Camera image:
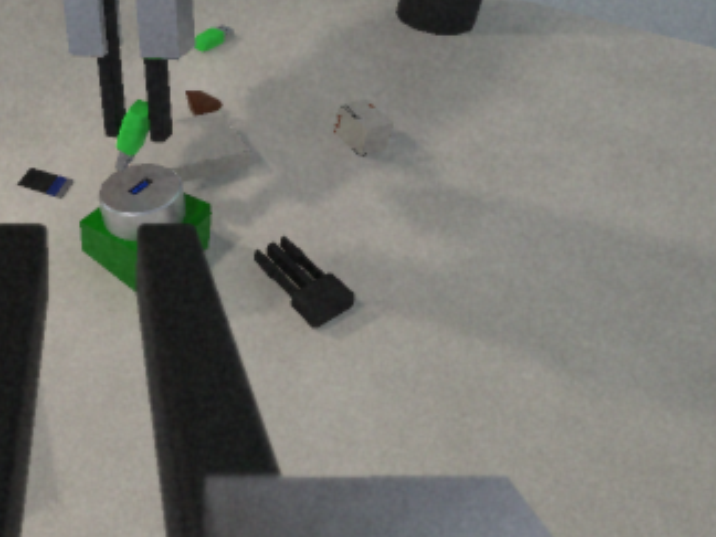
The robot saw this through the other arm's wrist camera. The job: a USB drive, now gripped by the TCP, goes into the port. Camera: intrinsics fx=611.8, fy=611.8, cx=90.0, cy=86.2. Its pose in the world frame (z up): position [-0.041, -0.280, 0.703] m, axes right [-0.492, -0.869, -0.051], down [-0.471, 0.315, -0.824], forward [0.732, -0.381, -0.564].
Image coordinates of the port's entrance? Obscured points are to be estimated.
(140, 186)
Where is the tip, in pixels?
(123, 164)
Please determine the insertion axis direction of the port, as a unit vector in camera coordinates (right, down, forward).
[0.19, 0.88, 0.43]
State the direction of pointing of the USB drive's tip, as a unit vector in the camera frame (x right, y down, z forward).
[-0.19, 0.80, 0.57]
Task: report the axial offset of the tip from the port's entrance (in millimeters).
9.5 mm
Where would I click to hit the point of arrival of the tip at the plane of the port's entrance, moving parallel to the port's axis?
(127, 180)
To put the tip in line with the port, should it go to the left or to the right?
Right
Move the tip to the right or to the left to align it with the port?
Right
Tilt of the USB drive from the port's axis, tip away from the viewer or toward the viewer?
Away
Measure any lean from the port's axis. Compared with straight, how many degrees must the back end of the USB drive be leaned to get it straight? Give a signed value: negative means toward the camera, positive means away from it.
+11°
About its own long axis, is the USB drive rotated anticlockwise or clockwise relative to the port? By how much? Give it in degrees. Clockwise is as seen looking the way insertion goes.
Unclear from this view: somewhere between 3° clockwise and 32° anticlockwise. A closer look or another angle would help.
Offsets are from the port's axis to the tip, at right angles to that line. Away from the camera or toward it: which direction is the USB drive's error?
Away from the camera.
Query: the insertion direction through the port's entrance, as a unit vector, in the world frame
[-0.19, -0.05, -0.98]
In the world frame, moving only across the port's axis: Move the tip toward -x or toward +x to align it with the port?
-x
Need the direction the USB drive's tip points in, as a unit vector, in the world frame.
[0.14, 0.20, -0.97]
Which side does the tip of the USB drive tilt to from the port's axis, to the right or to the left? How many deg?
Left, 21°
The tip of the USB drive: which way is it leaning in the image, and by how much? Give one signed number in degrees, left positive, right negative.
21°
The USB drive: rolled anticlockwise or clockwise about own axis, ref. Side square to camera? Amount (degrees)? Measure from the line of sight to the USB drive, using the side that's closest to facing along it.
Hard to tell from this view: somewhere between 24° clockwise and 10° anticlockwise. I'd look again from closer, or from another side.
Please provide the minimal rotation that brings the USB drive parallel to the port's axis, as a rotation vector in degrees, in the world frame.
[-14, 19, 2]
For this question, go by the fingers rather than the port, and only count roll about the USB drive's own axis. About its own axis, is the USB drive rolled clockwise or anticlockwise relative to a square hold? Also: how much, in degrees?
Hard to tell from this view: probably between 10° clockwise and 24° anticlockwise. I'd look again from closer, or from another side.
